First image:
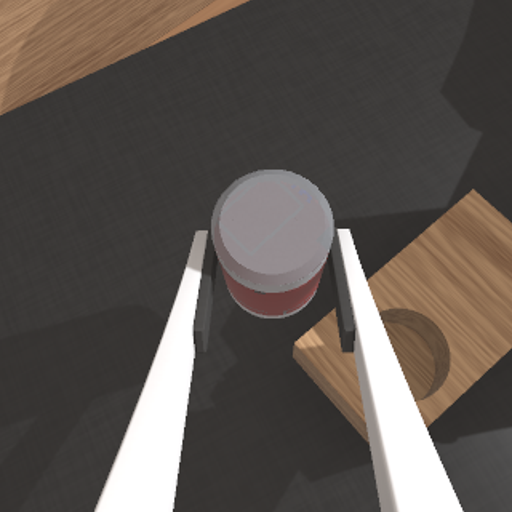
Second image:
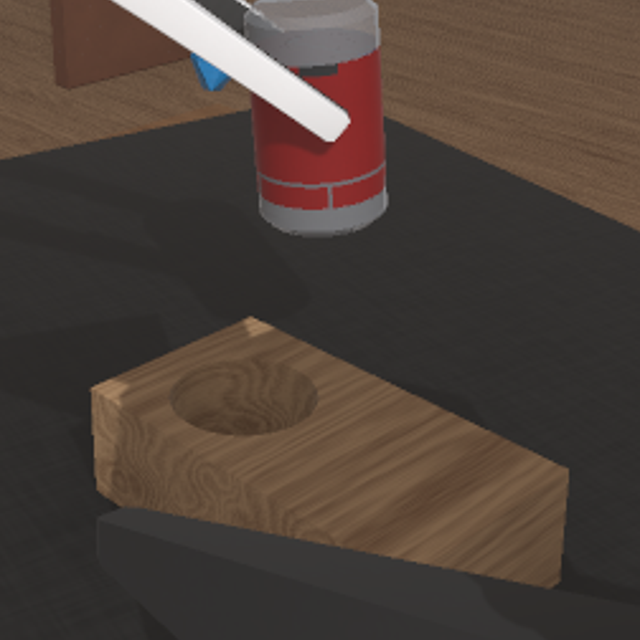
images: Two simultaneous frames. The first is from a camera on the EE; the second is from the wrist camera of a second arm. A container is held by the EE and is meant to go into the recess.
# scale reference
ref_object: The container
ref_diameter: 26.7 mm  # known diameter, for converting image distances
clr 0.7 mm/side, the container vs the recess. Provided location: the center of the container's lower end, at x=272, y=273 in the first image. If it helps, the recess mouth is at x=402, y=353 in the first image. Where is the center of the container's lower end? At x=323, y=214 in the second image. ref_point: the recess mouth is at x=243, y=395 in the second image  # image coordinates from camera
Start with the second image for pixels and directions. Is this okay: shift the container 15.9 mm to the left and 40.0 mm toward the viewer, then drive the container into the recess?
No. Tilt the container's back end 4° to the right, pivoting on its leading end. Then make that move, and slide it straight in.
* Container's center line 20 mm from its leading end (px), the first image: x=272, y=255
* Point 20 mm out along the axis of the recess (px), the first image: x=416, y=340
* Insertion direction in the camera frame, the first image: [0.08, 0.37, 0.93]
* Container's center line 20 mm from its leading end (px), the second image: x=317, y=125
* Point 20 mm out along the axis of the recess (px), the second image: x=242, y=300
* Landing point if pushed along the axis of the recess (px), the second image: x=322, y=300
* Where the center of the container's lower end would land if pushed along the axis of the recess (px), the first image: x=272, y=292
